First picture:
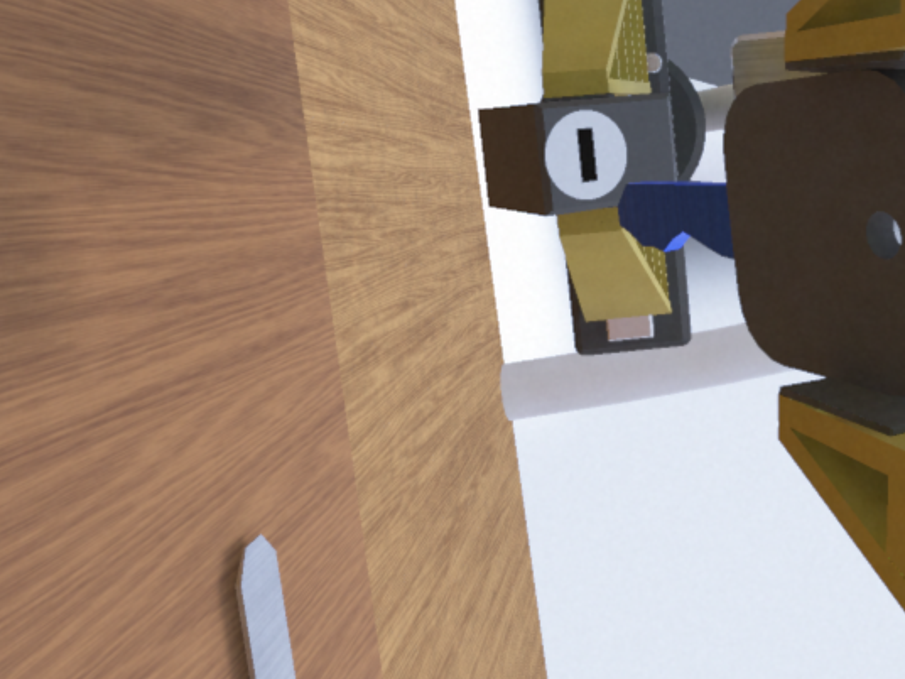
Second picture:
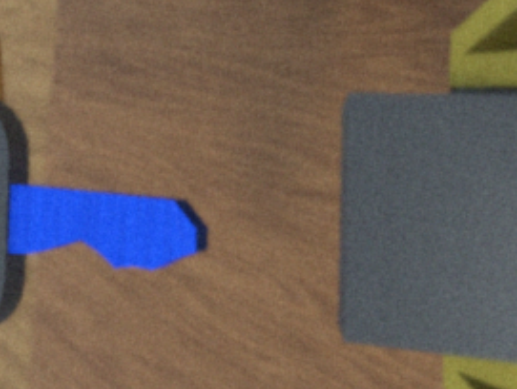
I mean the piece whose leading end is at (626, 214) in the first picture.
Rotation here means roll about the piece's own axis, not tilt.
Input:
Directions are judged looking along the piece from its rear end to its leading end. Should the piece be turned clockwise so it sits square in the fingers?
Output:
Yes
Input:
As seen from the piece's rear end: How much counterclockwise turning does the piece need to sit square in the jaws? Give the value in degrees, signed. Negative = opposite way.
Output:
-7
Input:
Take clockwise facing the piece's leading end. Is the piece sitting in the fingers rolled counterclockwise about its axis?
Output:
No
